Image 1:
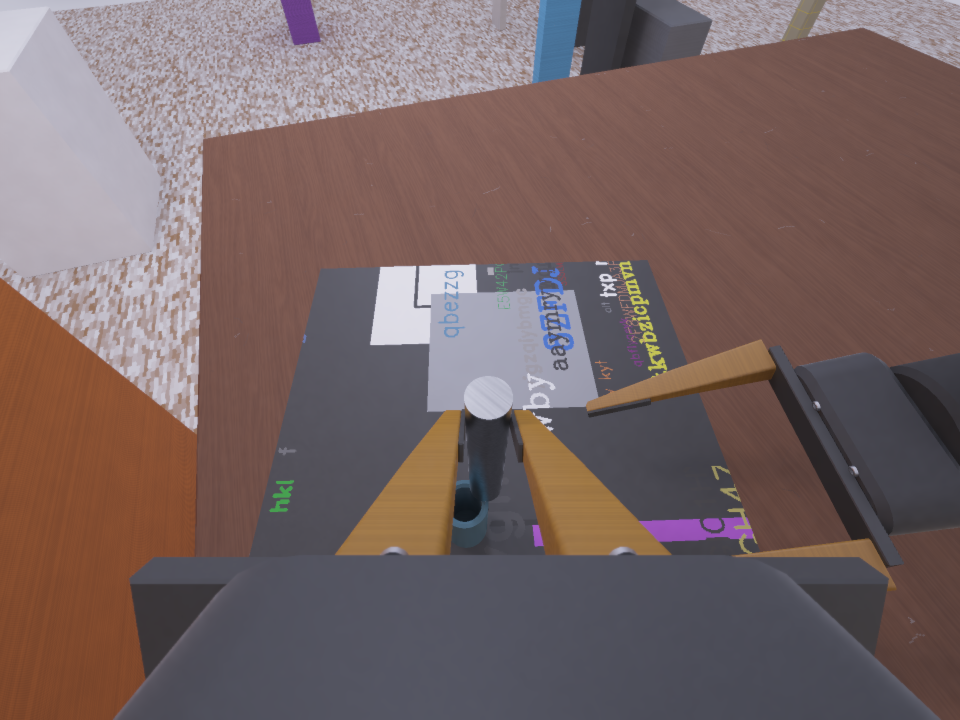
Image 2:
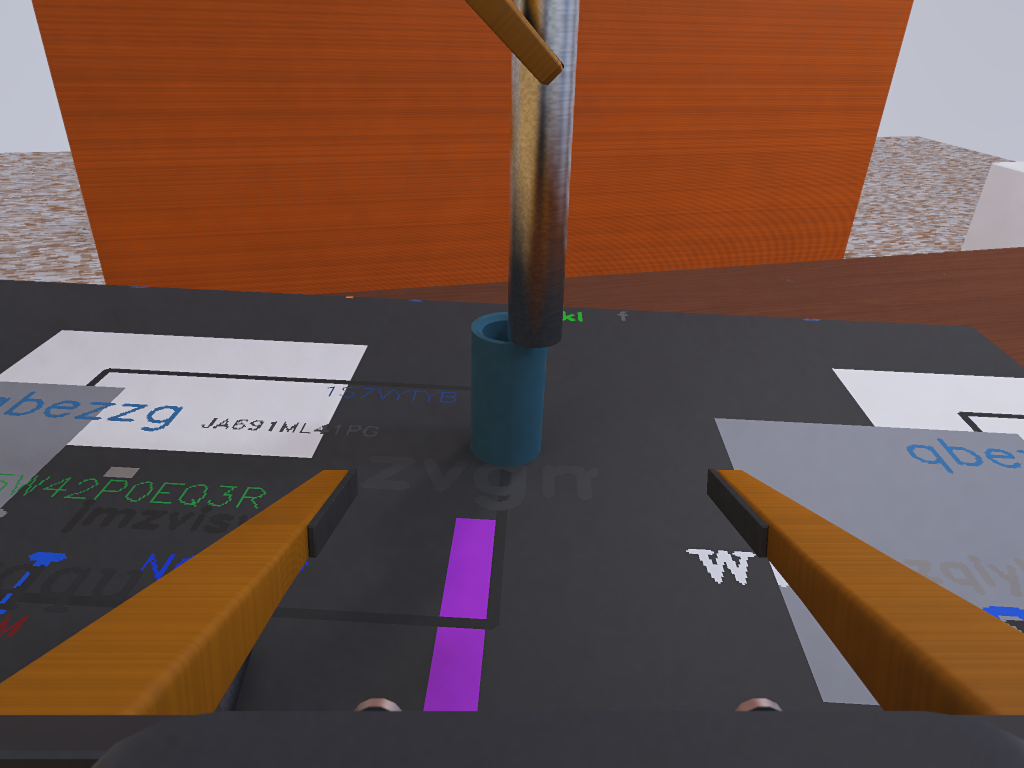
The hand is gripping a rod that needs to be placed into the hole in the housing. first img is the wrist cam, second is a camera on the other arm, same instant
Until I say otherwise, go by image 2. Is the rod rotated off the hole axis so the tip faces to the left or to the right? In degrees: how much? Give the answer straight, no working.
Right, 1 degree
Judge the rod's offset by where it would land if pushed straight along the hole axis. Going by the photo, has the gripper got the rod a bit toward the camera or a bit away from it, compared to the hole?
A bit toward the camera, 12.0 mm.
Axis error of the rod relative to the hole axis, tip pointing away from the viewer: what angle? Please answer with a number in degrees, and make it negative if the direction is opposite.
0
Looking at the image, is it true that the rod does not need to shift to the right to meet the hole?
Yes
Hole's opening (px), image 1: (464, 503)
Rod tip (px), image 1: (485, 485)
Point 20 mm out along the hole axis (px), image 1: (463, 491)
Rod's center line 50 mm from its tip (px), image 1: (486, 451)
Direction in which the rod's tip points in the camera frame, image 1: [0.01, 0.56, 0.83]
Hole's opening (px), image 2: (509, 327)
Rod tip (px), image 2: (534, 336)
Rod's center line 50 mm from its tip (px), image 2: (539, 180)
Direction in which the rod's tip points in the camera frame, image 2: [-0.02, 0.87, 0.48]
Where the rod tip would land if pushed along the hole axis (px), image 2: (534, 343)
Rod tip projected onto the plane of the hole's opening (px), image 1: (485, 487)
